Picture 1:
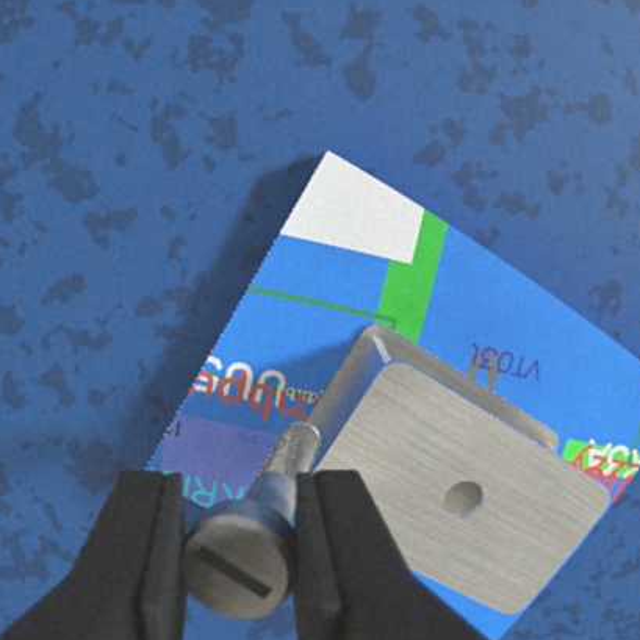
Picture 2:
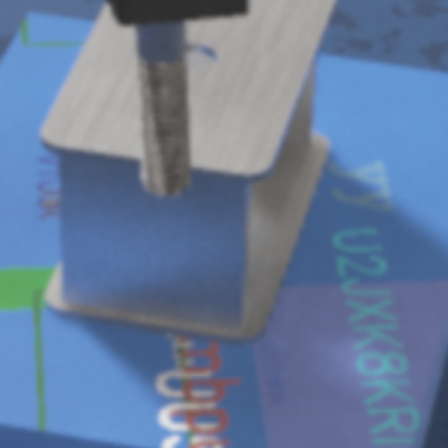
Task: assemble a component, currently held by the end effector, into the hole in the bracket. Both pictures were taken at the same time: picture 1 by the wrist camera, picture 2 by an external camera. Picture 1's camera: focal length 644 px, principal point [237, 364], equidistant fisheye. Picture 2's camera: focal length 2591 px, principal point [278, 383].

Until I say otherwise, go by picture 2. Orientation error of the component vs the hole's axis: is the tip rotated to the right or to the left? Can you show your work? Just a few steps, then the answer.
Tip at [166, 180]
30 mm back along its center line: [161, 41]
If it were straight, that would be at [168, 20]
The difference has a component of 6.9 px to the left
At about 6.54 px/mm, that's 6.9 / 6.54 = 1.1 mm
Its rear end leans asin(1.1 / 30) = 2° that way, so its tip points to the right
Answer: Right
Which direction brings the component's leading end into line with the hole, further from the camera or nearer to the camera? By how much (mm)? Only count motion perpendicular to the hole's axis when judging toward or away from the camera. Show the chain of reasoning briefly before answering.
Picture 2: tip at [166, 180], hole at [190, 57]
Picture 1: tip at [301, 439], hole at [464, 499]
Let g be the gap along the axis, d the offset away from picture 2's camera, and s the offset to the right in picture 2
s ≈ -3.7 mm
In picture 2 it looks -19.8 mm out along the axis: 0.84 g + 0.53 d = -19.8
In picture 1 it looks -23.9 mm across the axis (right is positive): 0.69 d - 0.72 s = -23.9
Solving: g = 0.7 mm, d = -38.5 mm
Answer: 38.5 mm further
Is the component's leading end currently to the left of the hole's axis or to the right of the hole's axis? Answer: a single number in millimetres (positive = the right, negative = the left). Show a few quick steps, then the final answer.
Tip at [166, 180], hole at [190, 57]
Gap along the axis ≈ 0.8 mm
Pushed straight in, it lands at [166, 184]
Its miss has a component of 22.0 px to the left
Scale that way ≈ 5.99 px/mm
Offset = 22.0 / 5.99 = 3.7 mm
Answer: -3.7
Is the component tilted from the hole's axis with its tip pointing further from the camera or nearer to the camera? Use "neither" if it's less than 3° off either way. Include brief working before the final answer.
Tip at [166, 180]
30 mm back along its center line: [161, 41]
If it were straight, that would be at [168, 20]
The difference has a component of 18.3 px nearer to the camera
At about 3.47 px/mm, that's 18.3 / 3.47 = 5.3 mm
Its rear end leans asin(5.3 / 30) = 10° that way, so its tip points further from the camera
Answer: Further
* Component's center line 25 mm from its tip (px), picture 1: [278, 485]
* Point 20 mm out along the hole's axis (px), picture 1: [487, 549]
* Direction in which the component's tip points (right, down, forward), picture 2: [0.00, 0.65, 0.76]
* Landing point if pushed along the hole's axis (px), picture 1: [301, 438]
